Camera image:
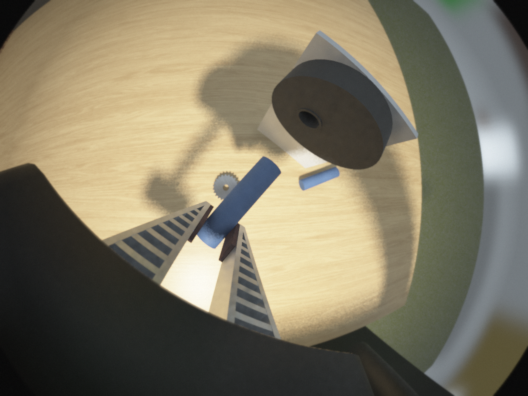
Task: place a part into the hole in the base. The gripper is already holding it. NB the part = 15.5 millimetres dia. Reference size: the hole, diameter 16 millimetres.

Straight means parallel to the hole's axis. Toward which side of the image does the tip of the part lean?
Right

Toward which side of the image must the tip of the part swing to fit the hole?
Left

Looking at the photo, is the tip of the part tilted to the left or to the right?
To the right.

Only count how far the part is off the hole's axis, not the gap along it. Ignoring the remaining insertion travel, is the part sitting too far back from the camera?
Yes.

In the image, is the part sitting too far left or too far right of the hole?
Left

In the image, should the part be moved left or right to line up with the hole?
Right
